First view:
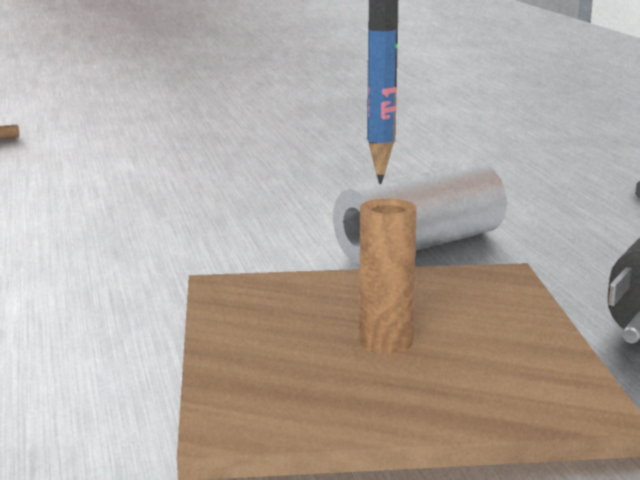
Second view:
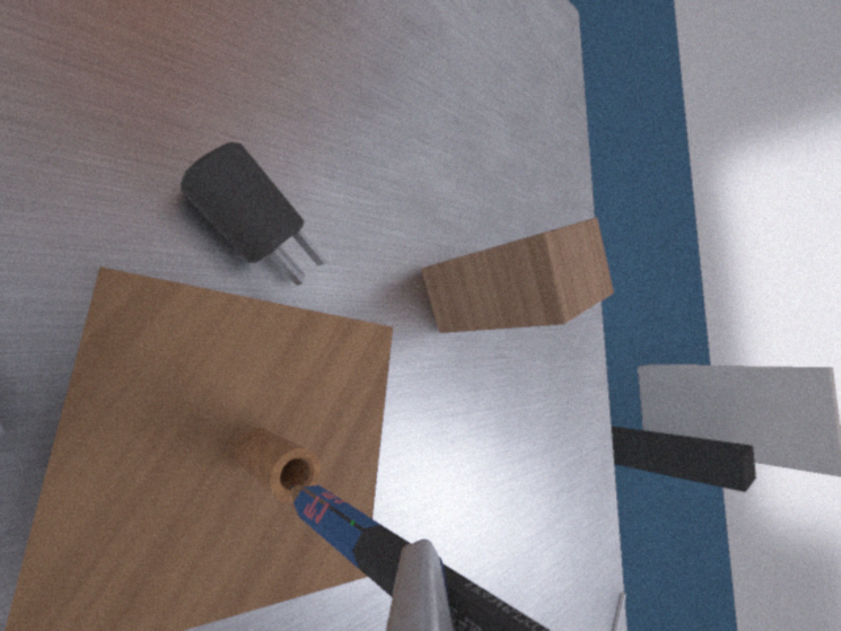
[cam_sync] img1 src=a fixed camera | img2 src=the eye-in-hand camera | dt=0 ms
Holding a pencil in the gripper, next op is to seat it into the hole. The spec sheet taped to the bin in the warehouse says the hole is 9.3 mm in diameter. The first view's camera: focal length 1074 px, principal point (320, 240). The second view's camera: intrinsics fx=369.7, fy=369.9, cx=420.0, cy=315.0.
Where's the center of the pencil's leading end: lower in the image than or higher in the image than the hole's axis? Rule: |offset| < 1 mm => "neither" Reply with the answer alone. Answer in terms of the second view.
Lower

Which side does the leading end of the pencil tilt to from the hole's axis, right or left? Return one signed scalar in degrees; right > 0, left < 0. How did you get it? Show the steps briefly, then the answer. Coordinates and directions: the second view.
Leading end at (291, 487)
50 mm back along its center line: (395, 564)
If it were straight, that would be at (395, 564)
The difference has a component of 0.0 px left
At about 5.04 px/mm, that's 0.0 / 5.04 = 0.0 mm
Its tail end leans asin(0.0 / 50) = 0° that way
=> 0
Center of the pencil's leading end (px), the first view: (380, 183)
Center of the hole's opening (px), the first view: (388, 207)
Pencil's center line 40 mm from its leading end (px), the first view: (382, 36)
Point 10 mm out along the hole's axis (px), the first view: (389, 171)
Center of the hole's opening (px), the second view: (296, 474)
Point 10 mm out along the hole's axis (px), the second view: (310, 483)
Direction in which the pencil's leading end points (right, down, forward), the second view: [-0.64, 0.09, 0.77]
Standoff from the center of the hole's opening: 5.6 mm
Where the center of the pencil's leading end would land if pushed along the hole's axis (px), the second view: (284, 482)
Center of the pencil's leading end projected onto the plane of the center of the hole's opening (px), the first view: (379, 203)
